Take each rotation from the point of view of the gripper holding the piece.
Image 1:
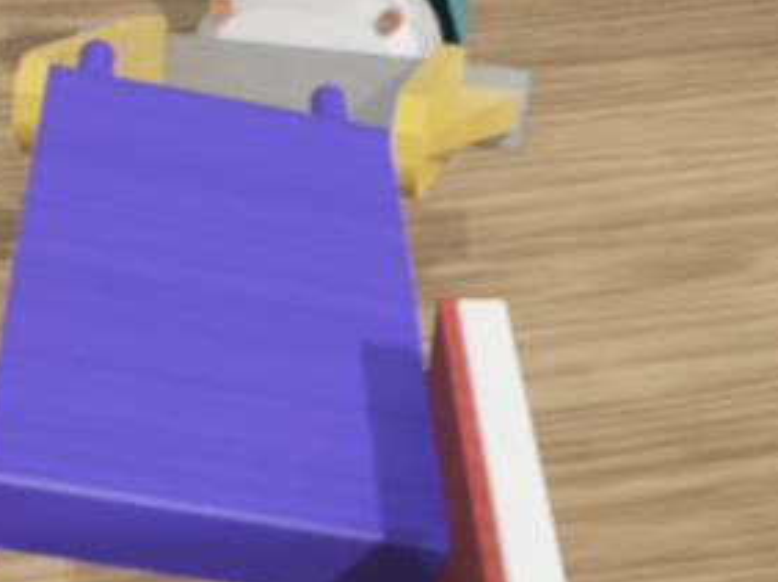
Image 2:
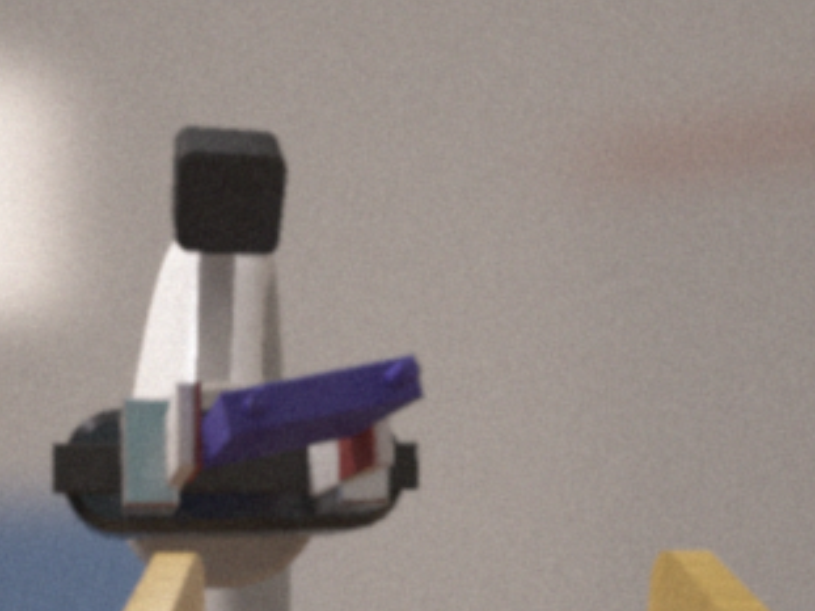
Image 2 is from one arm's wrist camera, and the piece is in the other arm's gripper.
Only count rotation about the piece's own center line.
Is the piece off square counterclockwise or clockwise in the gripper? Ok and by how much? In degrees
Clockwise, 12°
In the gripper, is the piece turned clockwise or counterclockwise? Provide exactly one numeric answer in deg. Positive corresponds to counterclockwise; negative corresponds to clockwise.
-12
